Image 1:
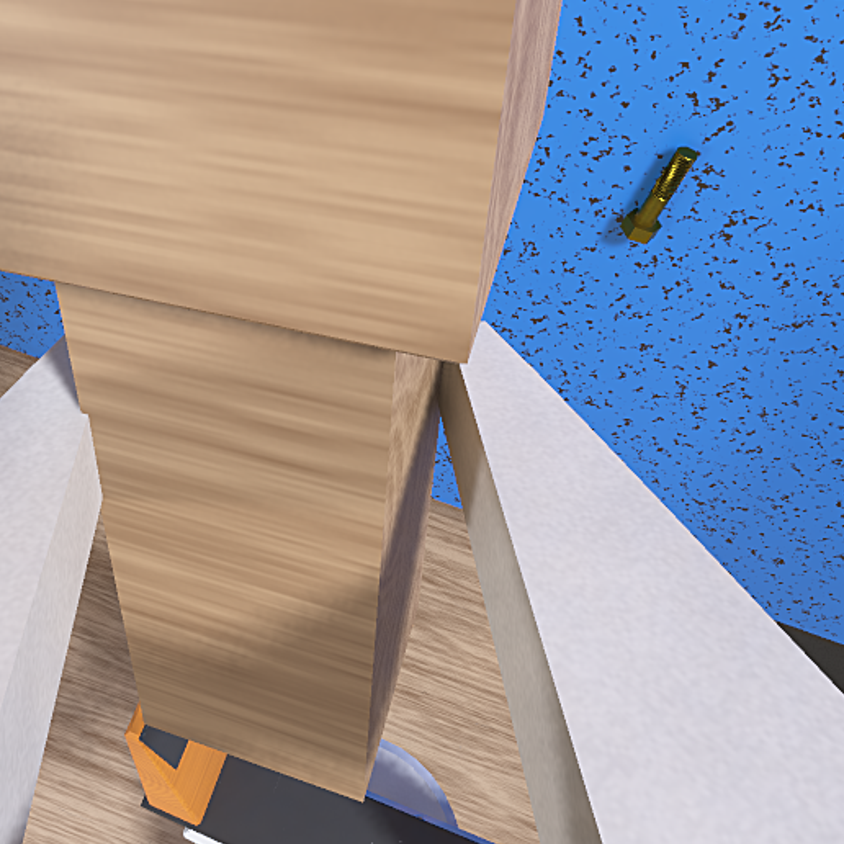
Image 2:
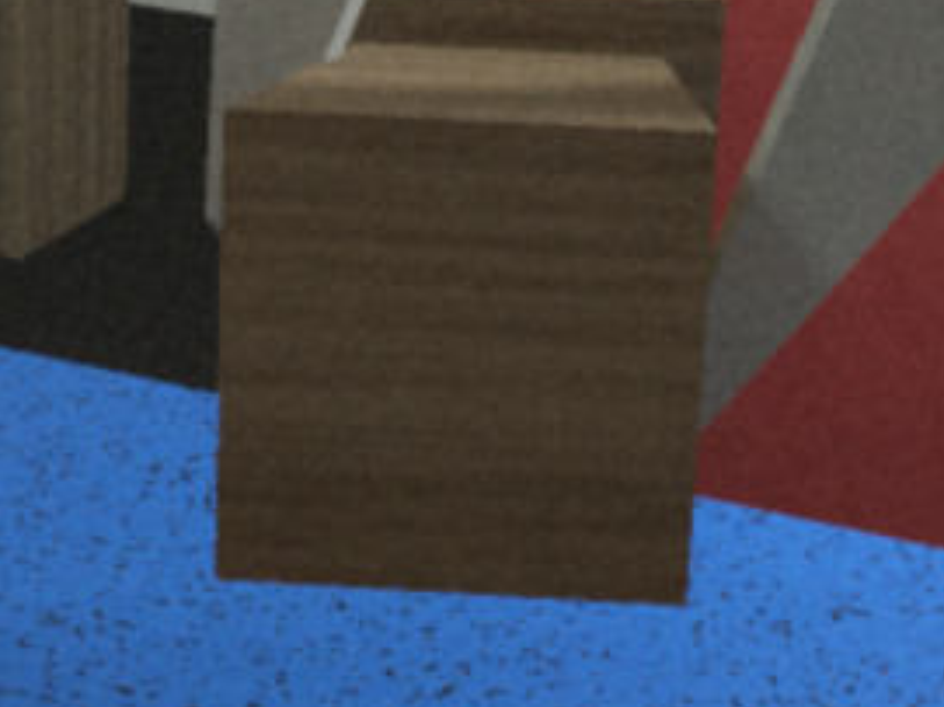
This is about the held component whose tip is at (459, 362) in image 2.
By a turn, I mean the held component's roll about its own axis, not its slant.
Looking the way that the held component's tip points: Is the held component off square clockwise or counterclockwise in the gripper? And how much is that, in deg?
20 deg clockwise
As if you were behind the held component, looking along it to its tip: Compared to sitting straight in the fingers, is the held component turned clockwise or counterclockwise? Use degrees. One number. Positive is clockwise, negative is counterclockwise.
20
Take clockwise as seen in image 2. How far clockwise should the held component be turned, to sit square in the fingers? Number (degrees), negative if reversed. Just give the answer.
20
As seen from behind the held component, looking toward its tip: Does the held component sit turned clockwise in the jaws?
yes
